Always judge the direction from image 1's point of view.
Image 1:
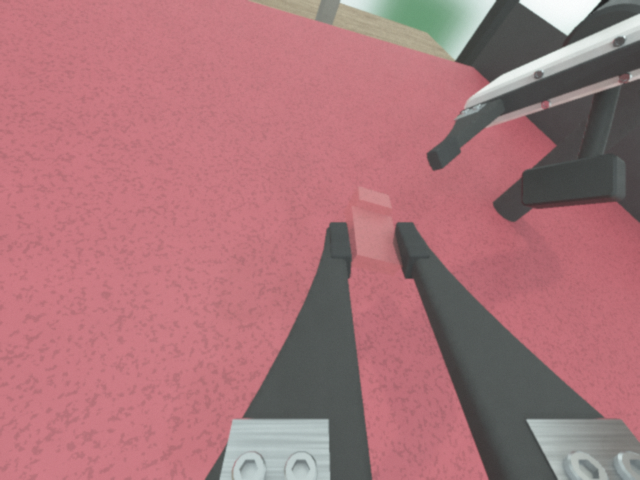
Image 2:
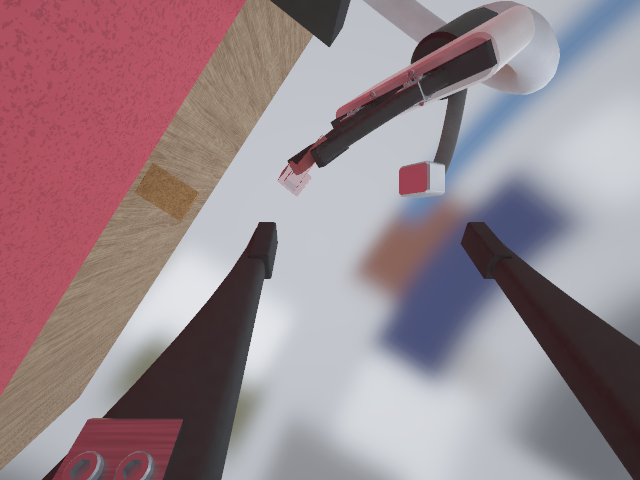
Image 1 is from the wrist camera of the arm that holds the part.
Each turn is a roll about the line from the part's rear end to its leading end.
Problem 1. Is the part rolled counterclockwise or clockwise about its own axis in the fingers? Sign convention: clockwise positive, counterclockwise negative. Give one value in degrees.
+19.9
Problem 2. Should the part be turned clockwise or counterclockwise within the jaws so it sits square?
counterclockwise
